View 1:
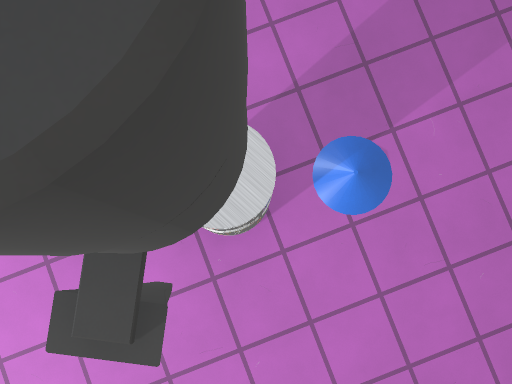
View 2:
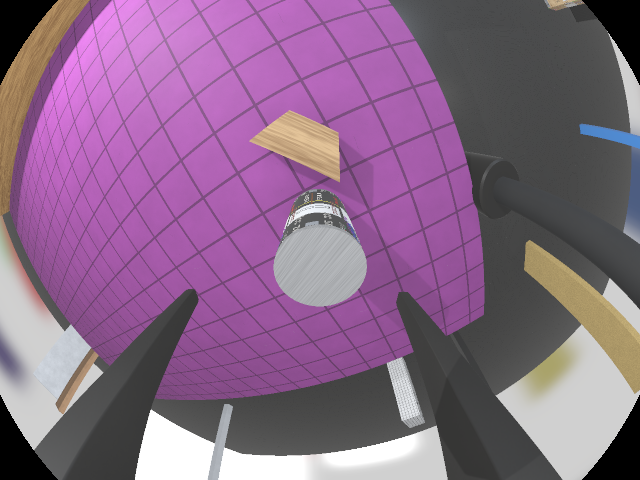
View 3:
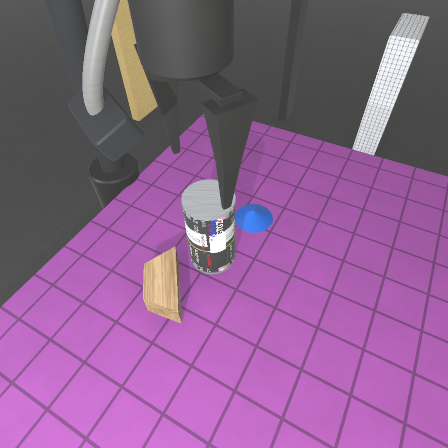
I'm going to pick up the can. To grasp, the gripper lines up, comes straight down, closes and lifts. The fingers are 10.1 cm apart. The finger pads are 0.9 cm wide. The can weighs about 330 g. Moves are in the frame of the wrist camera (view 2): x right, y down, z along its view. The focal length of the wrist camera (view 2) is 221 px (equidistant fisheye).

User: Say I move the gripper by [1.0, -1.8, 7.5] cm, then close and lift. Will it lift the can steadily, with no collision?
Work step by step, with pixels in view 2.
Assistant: Open fingertips: [254, 252] and [378, 252]
Their height above the table: 9.7 cm
Way in: clear.
The fingers overlap it by 2.5 cm from their tips.
Width at the pads: 6.5 cm
Once gripped, the pads press on it head-on.
Weight: about 330 g
Center of mass: [318, 236], 0.2 cm horizontally from the middle of where it's gripped
The pads can hold that.
Answer: Yes.

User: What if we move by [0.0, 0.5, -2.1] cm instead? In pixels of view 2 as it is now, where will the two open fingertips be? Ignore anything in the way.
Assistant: [174, 316] and [413, 321]

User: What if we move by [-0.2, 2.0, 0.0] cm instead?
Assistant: [197, 329] and [389, 334]

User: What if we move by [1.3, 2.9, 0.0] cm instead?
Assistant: [224, 349] and [414, 347]

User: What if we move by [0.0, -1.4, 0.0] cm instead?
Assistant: [195, 266] and [398, 268]

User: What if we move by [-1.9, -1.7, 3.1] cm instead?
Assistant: [196, 256] and [352, 258]

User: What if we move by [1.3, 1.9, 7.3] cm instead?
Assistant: [258, 297] and [381, 296]

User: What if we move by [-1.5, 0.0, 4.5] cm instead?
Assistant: [211, 278] and [354, 281]

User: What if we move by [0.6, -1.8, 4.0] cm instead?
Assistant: [234, 255] and [387, 255]
